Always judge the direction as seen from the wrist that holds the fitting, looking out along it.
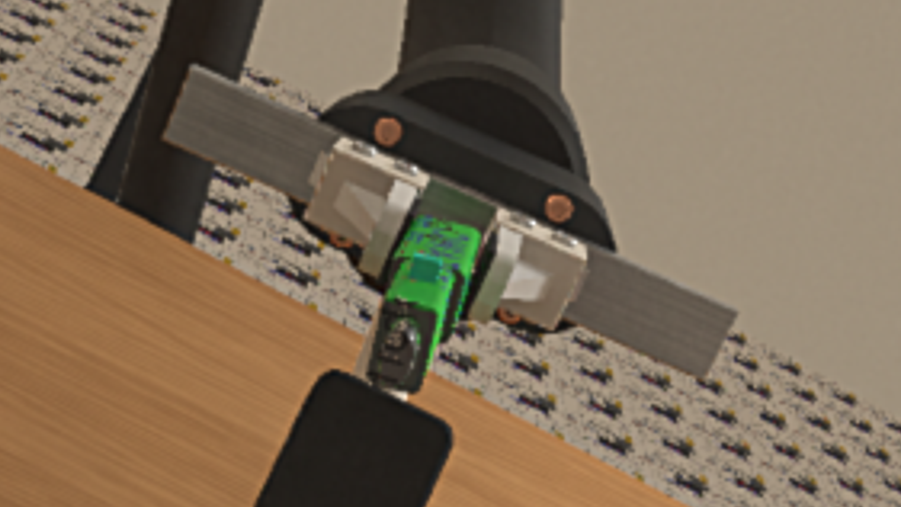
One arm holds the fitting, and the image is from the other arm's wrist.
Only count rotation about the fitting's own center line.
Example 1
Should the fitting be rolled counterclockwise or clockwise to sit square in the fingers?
Counterclockwise
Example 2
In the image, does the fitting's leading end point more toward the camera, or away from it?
Toward
